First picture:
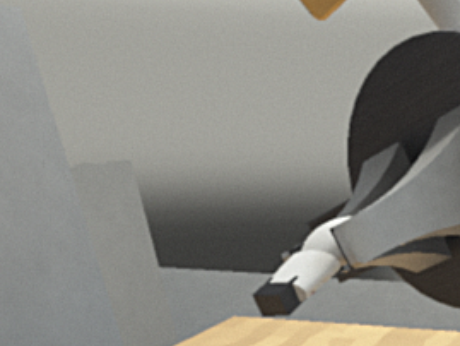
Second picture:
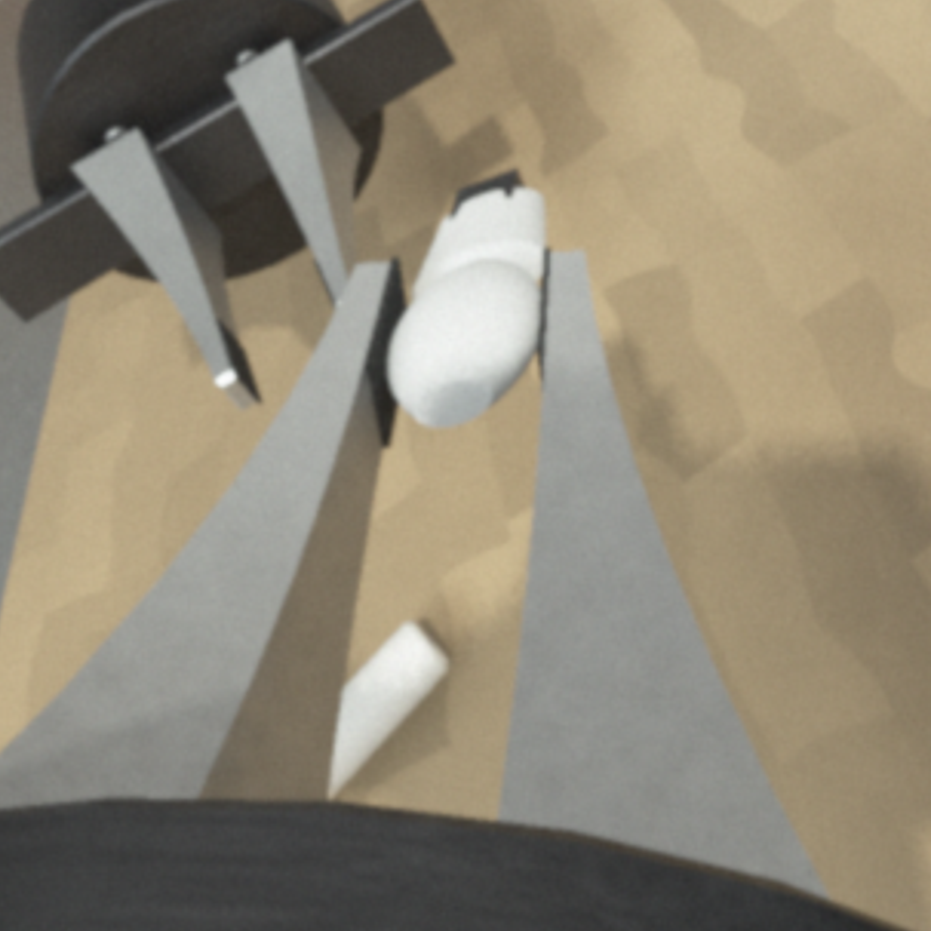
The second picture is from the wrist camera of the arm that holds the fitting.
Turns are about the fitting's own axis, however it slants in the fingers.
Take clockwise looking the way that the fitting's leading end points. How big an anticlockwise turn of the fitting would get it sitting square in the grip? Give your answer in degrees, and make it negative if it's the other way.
-18
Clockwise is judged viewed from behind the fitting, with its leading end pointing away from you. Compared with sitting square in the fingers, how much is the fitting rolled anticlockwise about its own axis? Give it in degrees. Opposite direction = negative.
+18
